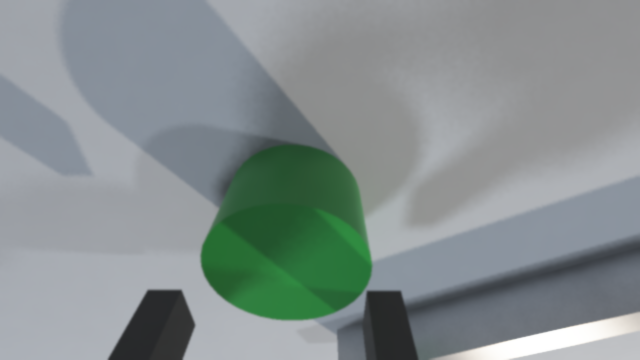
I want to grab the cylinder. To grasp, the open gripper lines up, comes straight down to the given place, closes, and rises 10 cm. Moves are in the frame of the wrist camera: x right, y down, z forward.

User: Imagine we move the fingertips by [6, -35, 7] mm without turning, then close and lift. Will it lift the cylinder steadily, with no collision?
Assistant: Yes.

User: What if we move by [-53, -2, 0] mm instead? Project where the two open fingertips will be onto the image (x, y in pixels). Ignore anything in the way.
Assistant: [59, 302] and [233, 303]

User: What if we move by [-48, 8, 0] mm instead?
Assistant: [71, 326] and [245, 327]
